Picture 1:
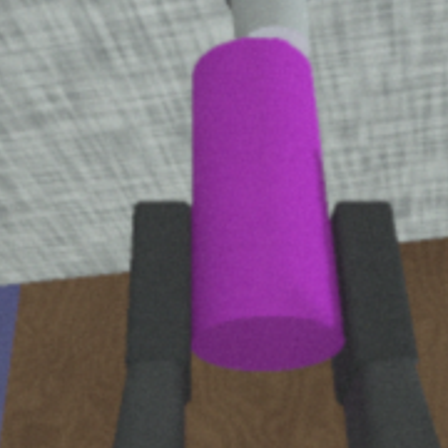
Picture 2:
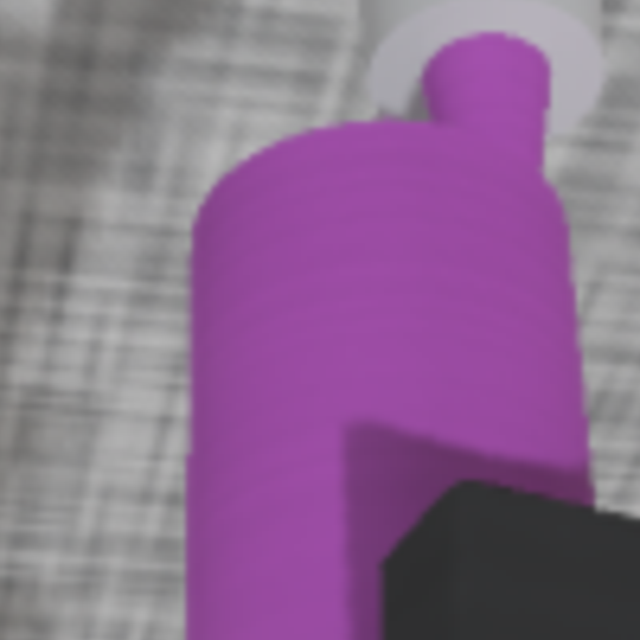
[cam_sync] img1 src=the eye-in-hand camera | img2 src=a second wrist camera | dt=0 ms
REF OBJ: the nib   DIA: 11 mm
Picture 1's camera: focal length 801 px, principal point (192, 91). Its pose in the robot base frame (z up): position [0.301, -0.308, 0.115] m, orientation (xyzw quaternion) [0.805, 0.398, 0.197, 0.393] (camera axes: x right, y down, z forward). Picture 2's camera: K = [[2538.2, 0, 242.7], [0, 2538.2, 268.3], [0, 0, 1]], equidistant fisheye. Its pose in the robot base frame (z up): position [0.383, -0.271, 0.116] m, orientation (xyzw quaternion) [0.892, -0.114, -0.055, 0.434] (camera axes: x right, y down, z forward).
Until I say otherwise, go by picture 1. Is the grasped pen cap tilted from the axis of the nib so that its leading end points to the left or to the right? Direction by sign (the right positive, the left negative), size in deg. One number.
0
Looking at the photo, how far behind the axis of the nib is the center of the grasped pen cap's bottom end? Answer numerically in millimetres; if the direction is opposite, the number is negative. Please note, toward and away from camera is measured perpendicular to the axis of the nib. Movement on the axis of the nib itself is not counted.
-4.0
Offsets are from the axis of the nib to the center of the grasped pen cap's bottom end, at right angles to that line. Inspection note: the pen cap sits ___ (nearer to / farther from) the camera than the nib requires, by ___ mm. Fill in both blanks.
Nearer to, 4.0 mm
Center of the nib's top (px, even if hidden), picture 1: (276, 91)
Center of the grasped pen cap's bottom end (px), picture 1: (251, 75)
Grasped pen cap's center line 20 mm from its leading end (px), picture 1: (259, 215)
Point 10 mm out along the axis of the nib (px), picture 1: (282, 155)
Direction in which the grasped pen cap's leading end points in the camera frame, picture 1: [0.00, -0.79, 0.61]
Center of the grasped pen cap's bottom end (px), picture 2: (379, 238)
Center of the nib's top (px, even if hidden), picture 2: (497, 206)
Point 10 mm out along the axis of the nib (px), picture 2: (514, 411)
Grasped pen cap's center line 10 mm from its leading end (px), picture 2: (388, 444)
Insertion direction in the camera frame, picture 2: [0.00, -0.79, 0.62]
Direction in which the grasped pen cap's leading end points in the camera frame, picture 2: [0.00, -0.79, 0.61]
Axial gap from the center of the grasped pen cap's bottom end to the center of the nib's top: 0.2 mm
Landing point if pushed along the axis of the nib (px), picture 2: (379, 235)
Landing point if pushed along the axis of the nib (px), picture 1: (251, 74)
